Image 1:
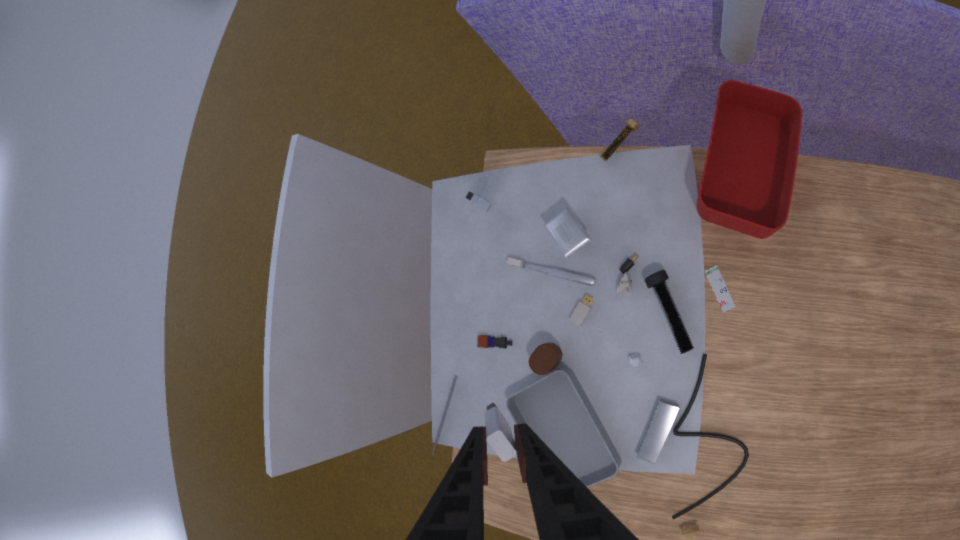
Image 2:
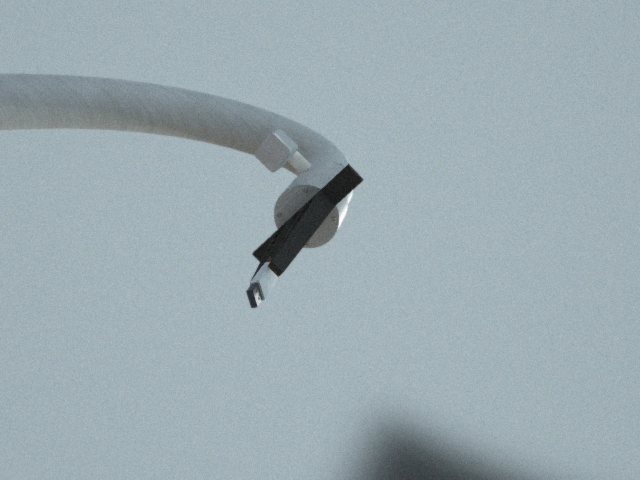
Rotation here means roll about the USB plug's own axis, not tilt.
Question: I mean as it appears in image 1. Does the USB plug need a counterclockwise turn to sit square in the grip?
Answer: No

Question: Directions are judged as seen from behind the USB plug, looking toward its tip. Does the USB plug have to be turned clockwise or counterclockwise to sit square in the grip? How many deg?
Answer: Clockwise, 30.4 degrees

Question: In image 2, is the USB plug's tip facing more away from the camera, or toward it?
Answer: Toward
